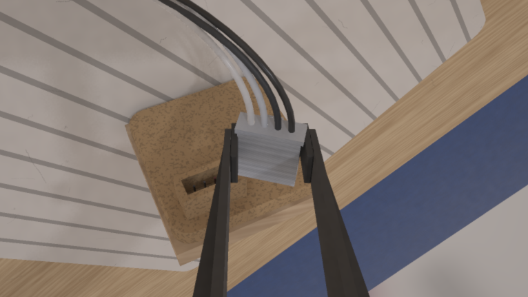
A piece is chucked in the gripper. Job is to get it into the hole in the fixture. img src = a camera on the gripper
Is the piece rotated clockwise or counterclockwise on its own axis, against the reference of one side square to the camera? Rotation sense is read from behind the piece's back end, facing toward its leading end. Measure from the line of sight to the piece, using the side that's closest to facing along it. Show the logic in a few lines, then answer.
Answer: Across its leading end, its midline runs from (240, 167) to (295, 179)
Square to the camera, that would run from (239, 171) to (296, 175)
So it's rolled about 9° clockwise
Answer: Clockwise
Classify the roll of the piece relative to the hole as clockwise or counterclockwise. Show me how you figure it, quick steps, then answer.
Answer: Across its leading end, its midline runs from (240, 167) to (295, 179)
Matched to the hole, that would run from (242, 183) to (292, 163)
So it's rolled about 39° clockwise
Answer: Clockwise
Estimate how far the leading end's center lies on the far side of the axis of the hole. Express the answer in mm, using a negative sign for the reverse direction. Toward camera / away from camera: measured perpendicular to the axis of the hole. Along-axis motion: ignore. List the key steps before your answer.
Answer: Leading end at (267, 173), hole at (209, 177)
Gap along the axis ≈ 10.5 mm
Pushed straight in, it lands at (266, 189)
Its miss has a component of 13.5 px towards the camera
Scale that way ≈ 2.29 px/mm
Offset = 13.5 / 2.29 = 5.9 mm
Answer: -5.9
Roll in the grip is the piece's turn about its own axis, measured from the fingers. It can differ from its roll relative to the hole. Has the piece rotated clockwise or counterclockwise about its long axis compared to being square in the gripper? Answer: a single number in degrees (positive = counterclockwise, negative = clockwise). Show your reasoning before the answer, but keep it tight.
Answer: Across its leading end, its midline runs from (240, 167) to (295, 179)
Square in the fingers, that would run from (239, 173) to (296, 173)
So it's rolled about 14° clockwise
Answer: -14
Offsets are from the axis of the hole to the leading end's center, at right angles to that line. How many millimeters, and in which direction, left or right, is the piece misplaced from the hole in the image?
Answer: 21.0 mm, right
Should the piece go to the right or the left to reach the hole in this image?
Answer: The left
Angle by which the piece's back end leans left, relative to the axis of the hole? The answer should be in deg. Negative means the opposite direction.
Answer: 0
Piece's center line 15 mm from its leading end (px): (269, 147)
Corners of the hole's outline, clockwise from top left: (180, 180), (230, 161), (238, 175), (187, 194)
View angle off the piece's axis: 34 deg
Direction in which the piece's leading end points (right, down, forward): [-0.02, 0.61, 0.79]
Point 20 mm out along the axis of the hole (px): (205, 145)
